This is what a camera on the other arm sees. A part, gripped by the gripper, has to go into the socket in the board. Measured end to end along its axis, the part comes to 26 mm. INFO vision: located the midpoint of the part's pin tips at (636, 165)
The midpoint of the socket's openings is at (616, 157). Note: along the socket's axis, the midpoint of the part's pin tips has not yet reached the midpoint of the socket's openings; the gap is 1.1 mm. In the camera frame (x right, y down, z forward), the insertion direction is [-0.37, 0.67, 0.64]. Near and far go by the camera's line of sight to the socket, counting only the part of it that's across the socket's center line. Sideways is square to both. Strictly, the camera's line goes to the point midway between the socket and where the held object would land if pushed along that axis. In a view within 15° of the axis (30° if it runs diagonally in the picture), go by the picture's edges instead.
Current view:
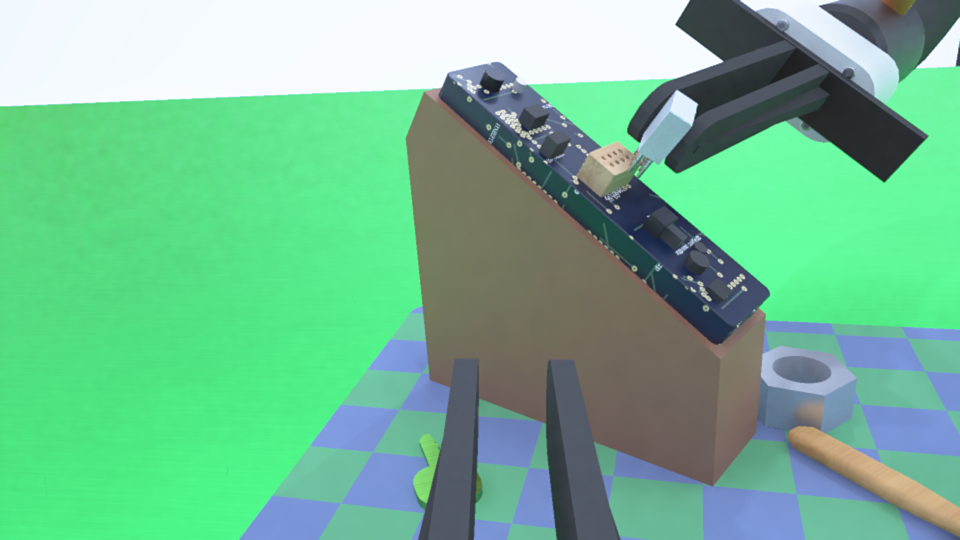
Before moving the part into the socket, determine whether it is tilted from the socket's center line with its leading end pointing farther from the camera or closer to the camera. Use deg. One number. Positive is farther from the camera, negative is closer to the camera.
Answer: +1
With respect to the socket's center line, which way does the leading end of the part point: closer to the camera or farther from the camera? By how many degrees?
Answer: 1° farther
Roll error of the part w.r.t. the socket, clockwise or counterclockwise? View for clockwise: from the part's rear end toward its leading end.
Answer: Counterclockwise
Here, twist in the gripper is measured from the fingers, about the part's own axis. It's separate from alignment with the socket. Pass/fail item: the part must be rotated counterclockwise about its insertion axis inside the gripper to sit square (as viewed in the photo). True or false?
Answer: False
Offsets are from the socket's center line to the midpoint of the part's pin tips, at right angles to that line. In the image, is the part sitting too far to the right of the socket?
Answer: Yes
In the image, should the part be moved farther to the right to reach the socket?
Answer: No
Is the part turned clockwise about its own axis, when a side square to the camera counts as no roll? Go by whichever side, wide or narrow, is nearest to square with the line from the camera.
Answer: No
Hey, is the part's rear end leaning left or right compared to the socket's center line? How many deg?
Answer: 6° right
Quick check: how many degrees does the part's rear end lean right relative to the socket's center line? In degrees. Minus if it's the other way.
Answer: +6
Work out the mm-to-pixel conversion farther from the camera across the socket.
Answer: 1.5
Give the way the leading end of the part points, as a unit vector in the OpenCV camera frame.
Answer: [-0.44, 0.60, 0.67]
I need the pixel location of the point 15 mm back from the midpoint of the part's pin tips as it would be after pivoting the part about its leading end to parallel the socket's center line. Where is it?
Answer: (660, 129)
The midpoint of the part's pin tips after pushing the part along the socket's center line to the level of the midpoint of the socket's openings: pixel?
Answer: (634, 168)
